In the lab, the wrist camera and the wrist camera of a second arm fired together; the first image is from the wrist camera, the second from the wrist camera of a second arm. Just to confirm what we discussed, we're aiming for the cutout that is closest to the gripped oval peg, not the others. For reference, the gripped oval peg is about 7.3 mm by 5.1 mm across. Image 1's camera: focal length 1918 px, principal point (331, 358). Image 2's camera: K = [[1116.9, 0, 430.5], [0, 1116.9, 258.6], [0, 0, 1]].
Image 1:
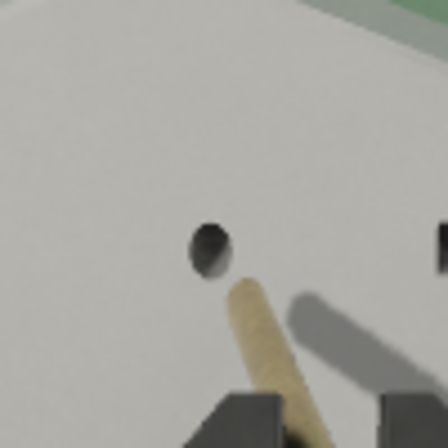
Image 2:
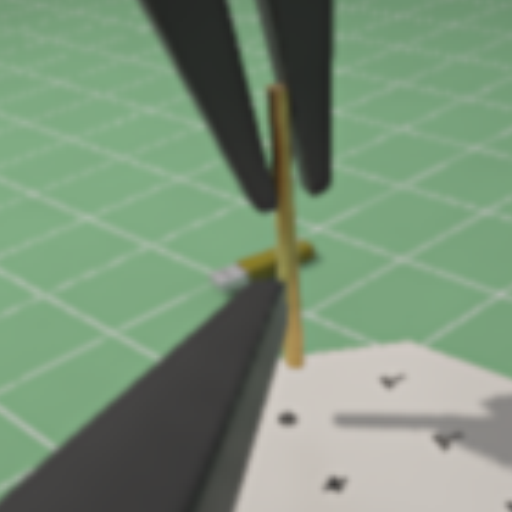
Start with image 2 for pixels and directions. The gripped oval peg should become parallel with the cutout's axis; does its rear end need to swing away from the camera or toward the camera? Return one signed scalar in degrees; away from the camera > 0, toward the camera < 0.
-1
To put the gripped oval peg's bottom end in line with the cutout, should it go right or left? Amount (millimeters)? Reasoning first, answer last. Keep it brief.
Leading end at (294, 362), cutout at (288, 418)
Gap along the axis ≈ 17.5 mm
Pushed straight in, it lands at (304, 416)
Its miss has a component of 16.3 px right
Scale that way ≈ 3.71 px/mm
Offset = 16.3 / 3.71 = 4.4 mm
Final answer: left, 4.4 mm
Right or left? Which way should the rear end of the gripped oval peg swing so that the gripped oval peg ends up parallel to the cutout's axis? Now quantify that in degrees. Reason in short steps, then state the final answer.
Leading end at (294, 362)
50 mm back along its center line: (283, 187)
If it were straight, that would be at (263, 191)
The difference has a component of 20.6 px right
At about 4.11 px/mm, that's 20.6 / 4.11 = 5.0 mm
Its rear end leans asin(5.0 / 50) = 6° that way, so its leading end points left
Final answer: left, 6°
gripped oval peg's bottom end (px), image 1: (246, 307)
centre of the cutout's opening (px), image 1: (211, 252)
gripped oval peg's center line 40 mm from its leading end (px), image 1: (298, 432)
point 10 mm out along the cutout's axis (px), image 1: (211, 275)
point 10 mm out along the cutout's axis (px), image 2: (282, 388)
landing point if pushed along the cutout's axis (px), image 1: (243, 264)
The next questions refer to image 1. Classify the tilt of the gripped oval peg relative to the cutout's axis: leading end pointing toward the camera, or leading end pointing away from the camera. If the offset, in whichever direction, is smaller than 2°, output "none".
none
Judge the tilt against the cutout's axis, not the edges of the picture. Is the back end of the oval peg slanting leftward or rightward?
It slants rightward.
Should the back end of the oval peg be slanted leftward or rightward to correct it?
It should be slanted leftward.
